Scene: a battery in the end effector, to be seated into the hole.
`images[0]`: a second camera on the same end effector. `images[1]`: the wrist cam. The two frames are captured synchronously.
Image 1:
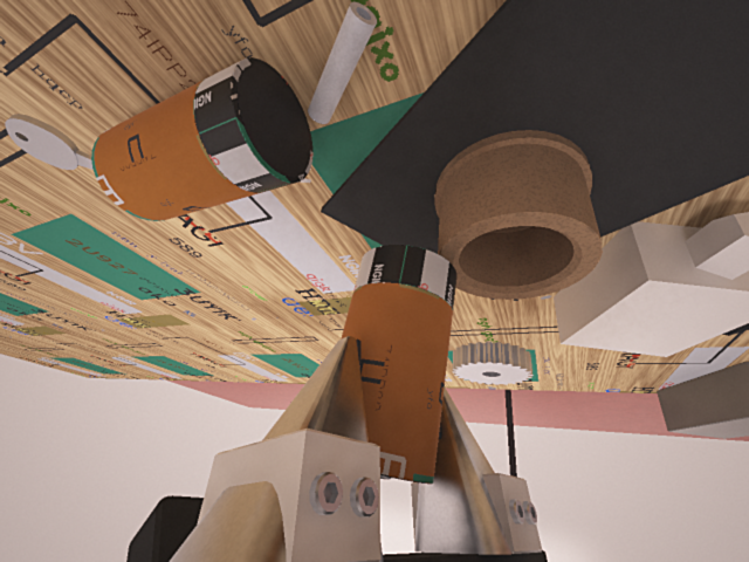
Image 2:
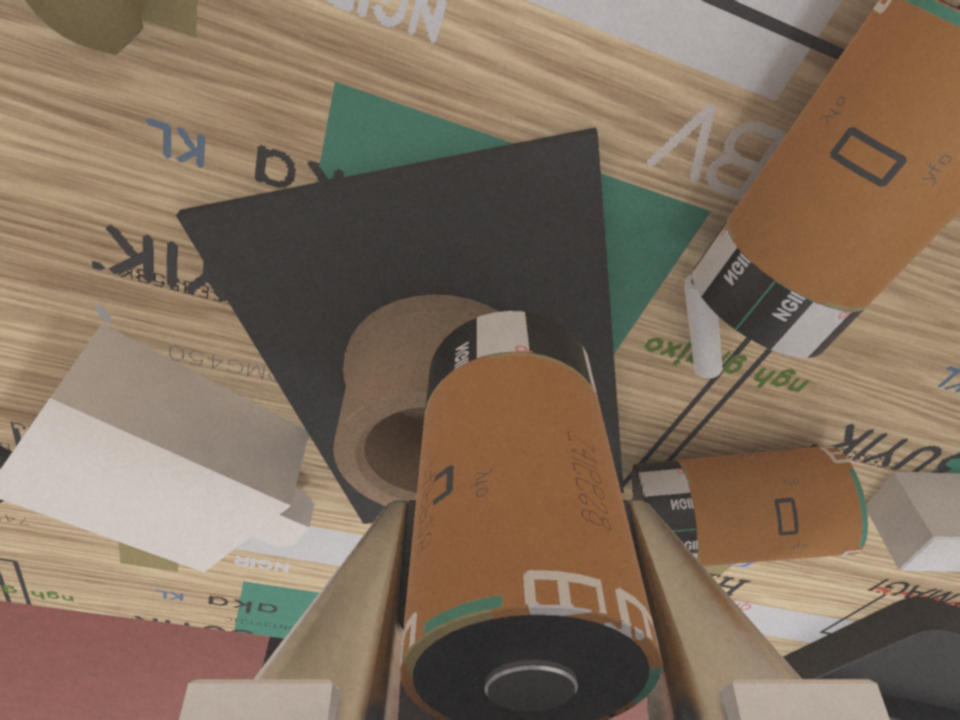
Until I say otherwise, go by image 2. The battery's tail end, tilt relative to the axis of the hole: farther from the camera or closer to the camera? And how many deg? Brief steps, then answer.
Tip at [509, 378]
50 mm back along its center line: [524, 600]
If it were straight, that would be at [523, 619]
The difference has a component of 16.9 px closer to the camera
At about 3.2 px/mm, that's 16.9 / 3.2 = 5.3 mm
Its tail end leans asin(5.3 / 50) = 6° that way, so its tip points farther from the camera
So: closer, 6 degrees
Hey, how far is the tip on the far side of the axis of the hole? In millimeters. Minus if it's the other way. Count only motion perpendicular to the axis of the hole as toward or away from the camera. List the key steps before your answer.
Image 2: tip at [509, 378], hole at [434, 460]
Image 1: tip at [408, 270], hole at [513, 264]
Let g be the gap along the axis, d the offset away from image 2's camera, and s the offset to the right in image 2
s ≈ 16.4 mm
In image 2 it looks -17.4 mm out along the axis: 0.79 g + 0.61 d - 0.04 s = -17.4
In image 1 it looks -33.6 mm across the axis (right is positive): 0.94 d - 0.35 s = -33.6
Solving: g = 1.7 mm, d = -29.6 mm
So: -29.6
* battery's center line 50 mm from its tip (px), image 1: [379, 425]
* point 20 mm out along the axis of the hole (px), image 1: [518, 321]
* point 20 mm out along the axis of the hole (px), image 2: [430, 534]
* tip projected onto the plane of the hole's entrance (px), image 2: [508, 372]
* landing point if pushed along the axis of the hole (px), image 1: [408, 266]
